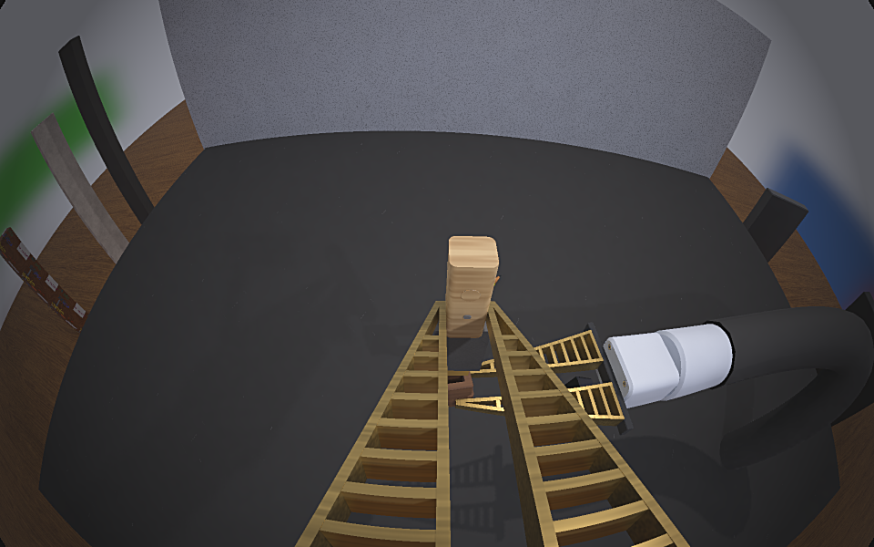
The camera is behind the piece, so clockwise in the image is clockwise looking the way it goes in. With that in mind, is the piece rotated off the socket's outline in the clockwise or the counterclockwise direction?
It's rotated off in the clockwise direction.
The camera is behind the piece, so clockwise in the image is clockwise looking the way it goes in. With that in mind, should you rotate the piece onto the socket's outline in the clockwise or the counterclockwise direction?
Rotate it in the counterclockwise direction.
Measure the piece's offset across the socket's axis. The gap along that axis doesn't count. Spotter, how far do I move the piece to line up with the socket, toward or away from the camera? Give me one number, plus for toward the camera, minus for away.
-5 mm
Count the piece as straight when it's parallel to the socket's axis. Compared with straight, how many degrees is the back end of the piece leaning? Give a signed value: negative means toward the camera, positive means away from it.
-6°
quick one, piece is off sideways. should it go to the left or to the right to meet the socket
to the left
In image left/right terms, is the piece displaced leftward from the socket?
No
